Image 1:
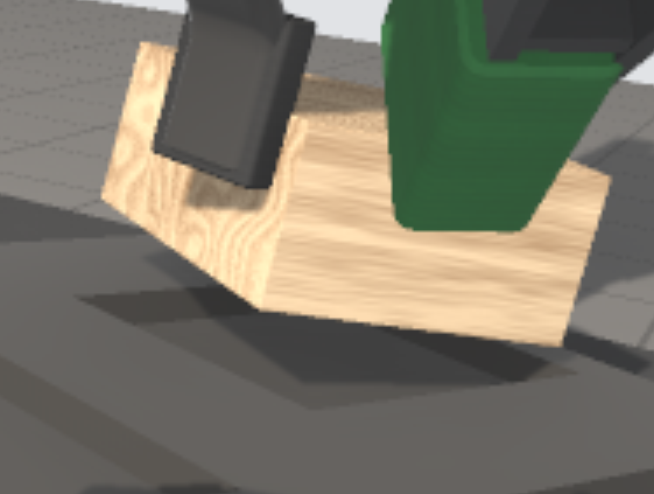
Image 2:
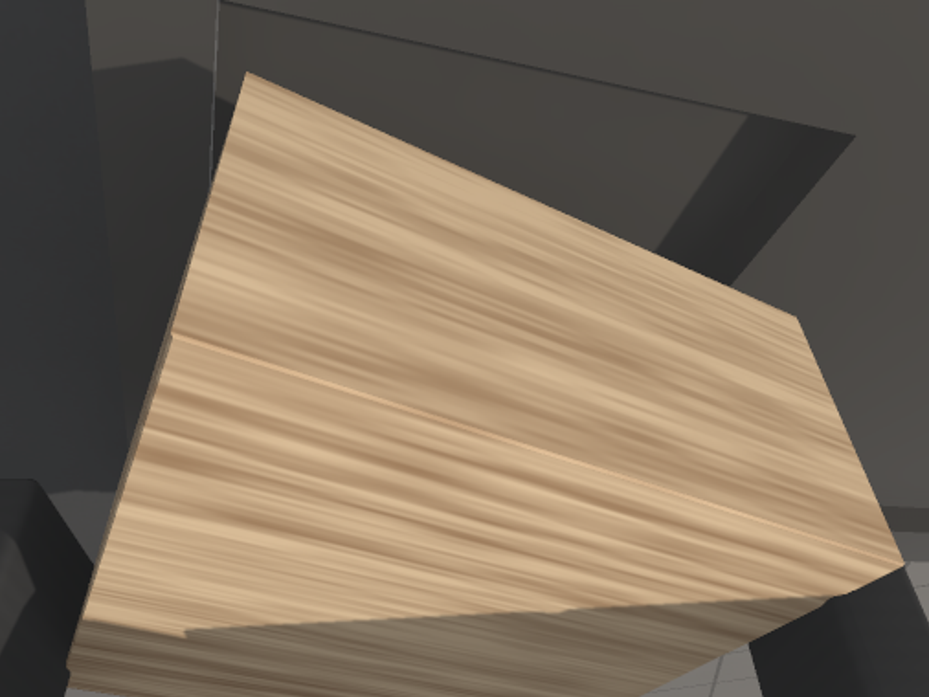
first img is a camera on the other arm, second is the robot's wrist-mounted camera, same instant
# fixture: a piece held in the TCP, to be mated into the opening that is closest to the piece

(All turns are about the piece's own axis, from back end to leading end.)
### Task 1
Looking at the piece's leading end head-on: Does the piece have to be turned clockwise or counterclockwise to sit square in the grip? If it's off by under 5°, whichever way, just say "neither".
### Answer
clockwise
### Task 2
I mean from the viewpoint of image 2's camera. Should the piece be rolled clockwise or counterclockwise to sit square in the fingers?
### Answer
counterclockwise
